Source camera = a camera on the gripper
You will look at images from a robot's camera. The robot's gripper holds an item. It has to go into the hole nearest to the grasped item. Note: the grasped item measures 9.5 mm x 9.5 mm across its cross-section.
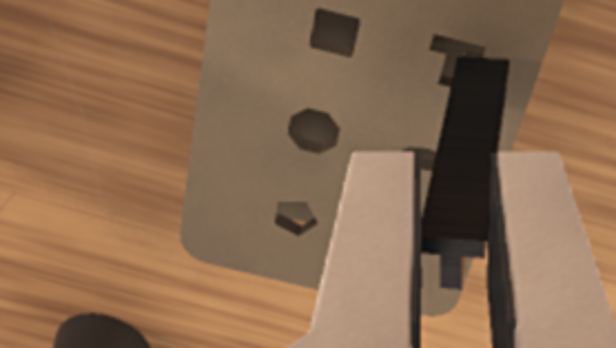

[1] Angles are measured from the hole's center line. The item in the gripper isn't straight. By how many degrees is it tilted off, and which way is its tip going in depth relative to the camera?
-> 3°, tip toward the camera
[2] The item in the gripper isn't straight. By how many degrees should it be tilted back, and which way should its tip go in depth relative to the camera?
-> 3°, tip away from the camera
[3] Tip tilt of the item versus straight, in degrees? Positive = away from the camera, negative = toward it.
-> -3°
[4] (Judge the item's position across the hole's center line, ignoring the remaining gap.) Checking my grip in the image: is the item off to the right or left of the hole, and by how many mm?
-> Right, 5.7 mm
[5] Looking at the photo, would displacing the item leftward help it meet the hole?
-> Yes
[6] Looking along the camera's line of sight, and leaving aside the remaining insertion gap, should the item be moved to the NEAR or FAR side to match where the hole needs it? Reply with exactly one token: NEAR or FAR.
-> NEAR
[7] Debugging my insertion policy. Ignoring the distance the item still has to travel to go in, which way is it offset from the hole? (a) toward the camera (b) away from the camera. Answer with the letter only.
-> b
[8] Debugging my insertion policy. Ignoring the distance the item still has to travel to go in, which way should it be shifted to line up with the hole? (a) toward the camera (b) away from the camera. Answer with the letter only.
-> a
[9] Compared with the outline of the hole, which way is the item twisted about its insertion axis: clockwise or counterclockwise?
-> It's twisted counterclockwise.
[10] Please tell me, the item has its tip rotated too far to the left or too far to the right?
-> Too far to the right.
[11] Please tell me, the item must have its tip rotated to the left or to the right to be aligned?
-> To the left.
